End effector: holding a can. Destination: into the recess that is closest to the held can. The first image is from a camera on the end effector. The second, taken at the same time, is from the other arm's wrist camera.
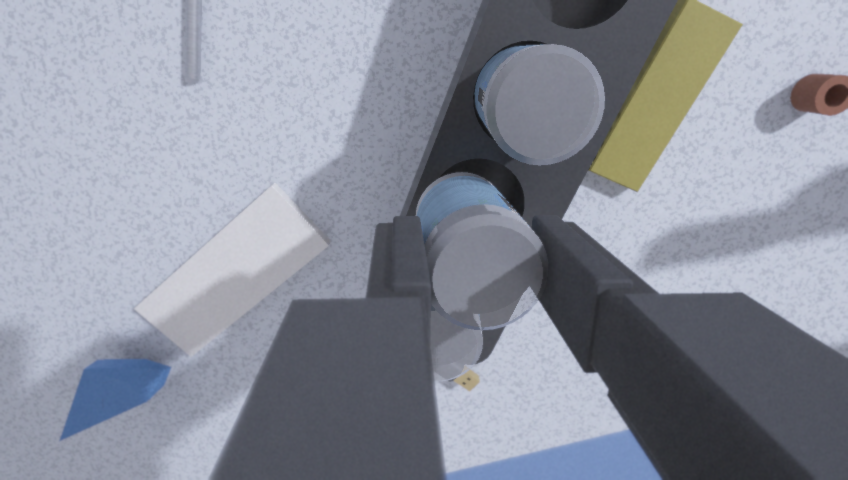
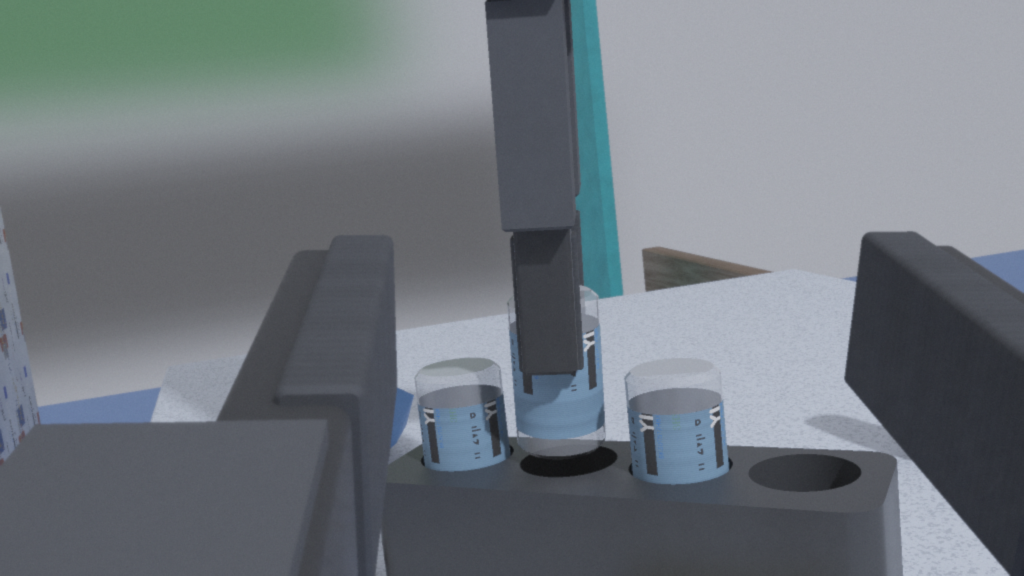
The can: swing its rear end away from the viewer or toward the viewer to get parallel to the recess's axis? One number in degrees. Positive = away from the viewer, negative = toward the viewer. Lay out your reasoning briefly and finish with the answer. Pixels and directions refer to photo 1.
If it were straight, the can would be seen about 19° from end-on
It's seen about 18° from end-on
Its rear end leans 19 - 18 = 1° toward the viewer, so its leading end points away from the viewer
Final answer: 1
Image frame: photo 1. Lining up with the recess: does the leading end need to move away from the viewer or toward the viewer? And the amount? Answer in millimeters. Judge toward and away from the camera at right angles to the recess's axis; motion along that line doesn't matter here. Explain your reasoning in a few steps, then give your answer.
Photo 1: leading end at (459, 214), recess at (476, 205)
Photo 2: leading end at (561, 443), recess at (568, 460)
Let g be the gap along the axis, d the offset away from photo 1's camera, and s the offset to the right in photo 1
s ≈ -6.2 mm
In photo 1 it looks 1.6 mm out along the axis: 0.31 g + 0.95 d + 0.06 s = 1.6
In photo 2 it looks 5.5 mm out along the axis: 0.95 g - 0.04 d - 0.32 s = 5.5
Solving: g = 3.7 mm, d = 0.9 mm
Final answer: toward, 0.9 mm
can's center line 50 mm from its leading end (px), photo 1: (486, 275)
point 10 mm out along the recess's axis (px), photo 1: (479, 215)
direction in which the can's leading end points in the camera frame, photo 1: [-0.05, -0.33, 0.94]
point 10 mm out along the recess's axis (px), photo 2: (565, 430)
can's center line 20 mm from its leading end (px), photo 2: (558, 387)
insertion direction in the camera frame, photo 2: [0.11, 0.98, 0.16]
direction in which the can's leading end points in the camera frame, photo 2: [0.07, 0.97, 0.24]
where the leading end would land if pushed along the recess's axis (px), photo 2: (563, 454)
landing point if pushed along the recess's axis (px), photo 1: (459, 211)
